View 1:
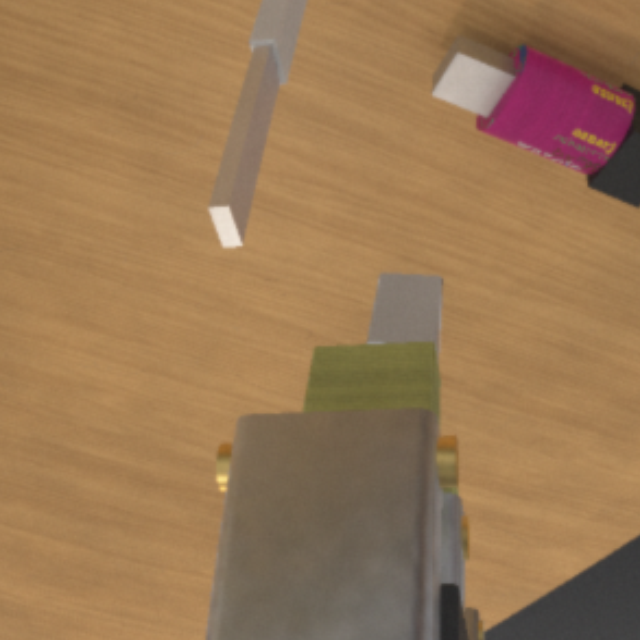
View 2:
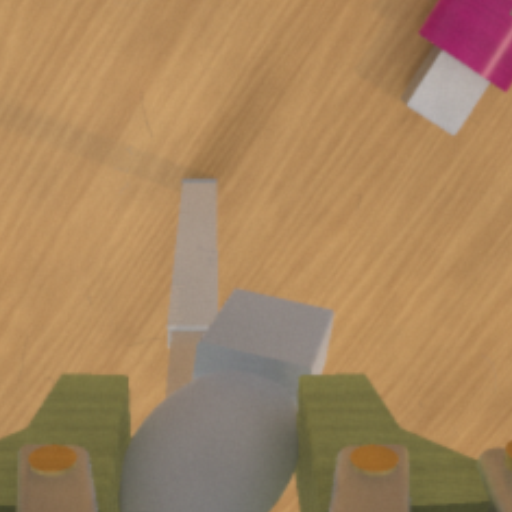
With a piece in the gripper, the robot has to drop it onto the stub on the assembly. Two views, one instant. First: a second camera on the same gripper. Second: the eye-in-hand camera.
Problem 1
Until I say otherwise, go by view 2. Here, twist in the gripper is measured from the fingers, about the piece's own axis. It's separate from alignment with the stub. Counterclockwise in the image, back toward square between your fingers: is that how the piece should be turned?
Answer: Yes
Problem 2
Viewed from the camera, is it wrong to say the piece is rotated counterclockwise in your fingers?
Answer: Yes
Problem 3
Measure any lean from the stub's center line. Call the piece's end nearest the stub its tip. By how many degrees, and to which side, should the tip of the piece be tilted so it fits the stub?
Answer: 16° to the left
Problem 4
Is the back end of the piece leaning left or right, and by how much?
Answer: Left, 16°
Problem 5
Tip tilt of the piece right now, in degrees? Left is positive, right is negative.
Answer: -16°
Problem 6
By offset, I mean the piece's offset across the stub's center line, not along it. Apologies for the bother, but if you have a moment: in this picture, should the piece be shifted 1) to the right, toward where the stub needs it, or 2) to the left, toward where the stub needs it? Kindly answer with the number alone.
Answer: 2
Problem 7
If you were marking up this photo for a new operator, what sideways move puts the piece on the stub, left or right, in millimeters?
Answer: Left, 14.7 mm
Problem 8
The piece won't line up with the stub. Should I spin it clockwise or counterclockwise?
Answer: Spin it 7° counterclockwise.
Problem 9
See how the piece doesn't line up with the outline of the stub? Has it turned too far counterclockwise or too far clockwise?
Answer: clockwise
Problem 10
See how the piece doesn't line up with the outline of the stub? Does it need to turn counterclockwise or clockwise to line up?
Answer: counterclockwise
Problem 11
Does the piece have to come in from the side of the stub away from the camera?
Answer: No
